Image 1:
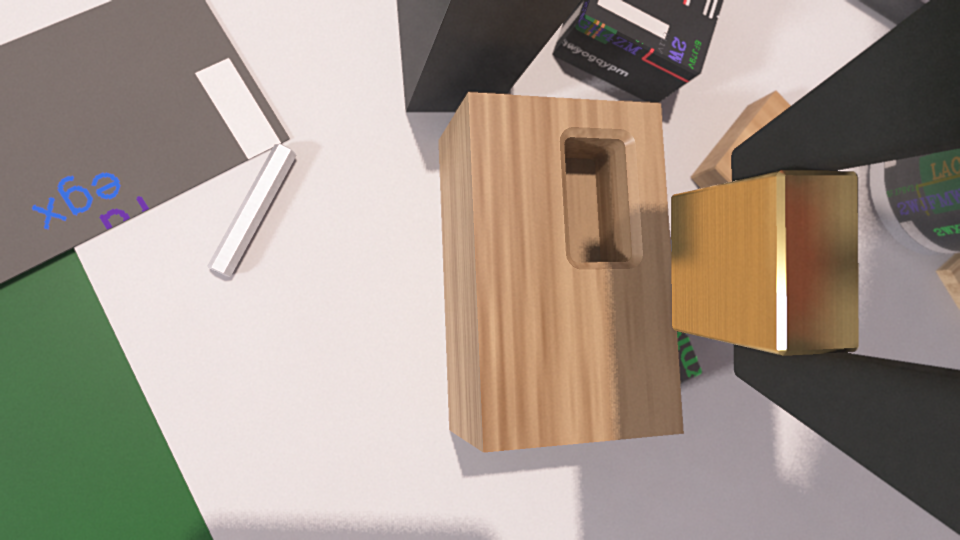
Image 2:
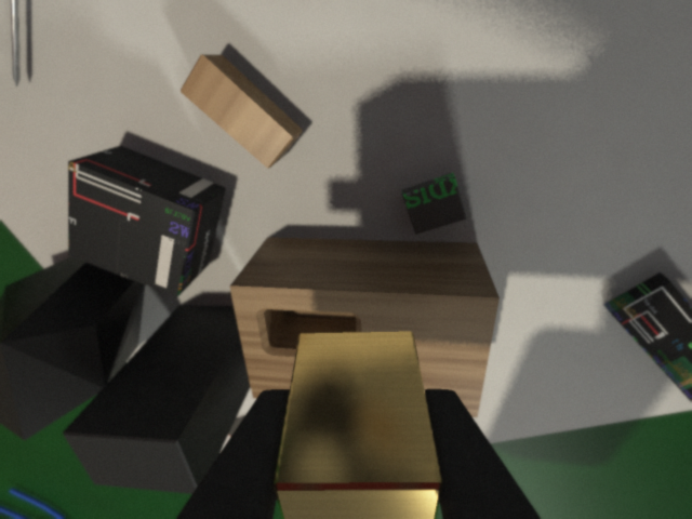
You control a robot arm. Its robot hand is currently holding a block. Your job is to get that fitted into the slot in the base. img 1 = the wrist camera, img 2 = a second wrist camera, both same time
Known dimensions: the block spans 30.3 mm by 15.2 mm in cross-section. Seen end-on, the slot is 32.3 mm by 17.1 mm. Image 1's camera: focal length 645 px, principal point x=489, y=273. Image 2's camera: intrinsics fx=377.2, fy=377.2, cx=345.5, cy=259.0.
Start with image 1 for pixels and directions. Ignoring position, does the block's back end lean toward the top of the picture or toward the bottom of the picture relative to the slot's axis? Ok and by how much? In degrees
Down, 5°

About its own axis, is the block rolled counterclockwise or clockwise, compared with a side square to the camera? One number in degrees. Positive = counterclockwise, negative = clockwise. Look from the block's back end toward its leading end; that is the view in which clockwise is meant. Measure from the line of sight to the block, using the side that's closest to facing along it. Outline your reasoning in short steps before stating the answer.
Across its leading end, its midline runs from x=700, y=198 to x=701, y=325
Square to the camera, that would run from x=701, y=198 to x=700, y=325
So it's rolled about 1° counterclockwise
=> 1

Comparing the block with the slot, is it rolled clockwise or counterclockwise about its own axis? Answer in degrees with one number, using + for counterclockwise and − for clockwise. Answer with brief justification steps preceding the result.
Across its leading end, its midline runs from x=700, y=198 to x=701, y=325
Matched to the slot, that would run from x=700, y=198 to x=701, y=325
So it's rolled about 0°
=> 0

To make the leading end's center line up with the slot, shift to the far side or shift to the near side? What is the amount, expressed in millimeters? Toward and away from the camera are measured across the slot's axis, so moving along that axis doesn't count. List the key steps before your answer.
Image 1: leading end at x=701, y=262, slot at x=601, y=197
Image 2: leading end at x=356, y=350, slot at x=309, y=335
Let g be the gap along the axis, d the offset away from image 1's camera, and s the offset downward in image 1
s ≈ 22.0 mm
In image 1 it looks 13.5 mm out along the axis: 0.47 g + 0.87 d - 0.12 s = 13.5
In image 2 it looks -0.1 mm out along the axis: 0.66 g - 0.61 d - 0.44 s = -0.1
Solving: g = 21.1 mm, d = 7.1 mm
=> Near side, 7.1 mm

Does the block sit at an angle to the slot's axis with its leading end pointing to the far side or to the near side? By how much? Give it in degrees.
Far side, 7°
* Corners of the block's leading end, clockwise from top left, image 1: x=672, y=198, x=727, y=198, x=729, y=324, x=674, y=326
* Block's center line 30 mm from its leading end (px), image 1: x=785, y=262
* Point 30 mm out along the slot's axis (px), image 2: x=285, y=404
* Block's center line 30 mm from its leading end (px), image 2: x=357, y=458
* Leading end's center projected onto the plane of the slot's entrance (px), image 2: x=363, y=306
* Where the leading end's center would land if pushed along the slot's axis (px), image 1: x=653, y=271

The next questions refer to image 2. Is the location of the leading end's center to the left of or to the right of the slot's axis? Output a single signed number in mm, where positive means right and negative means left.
15.1

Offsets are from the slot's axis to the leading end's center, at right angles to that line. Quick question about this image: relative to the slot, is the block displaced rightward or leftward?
It's displaced rightward.

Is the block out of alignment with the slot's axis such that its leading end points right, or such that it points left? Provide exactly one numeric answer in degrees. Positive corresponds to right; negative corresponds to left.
-8
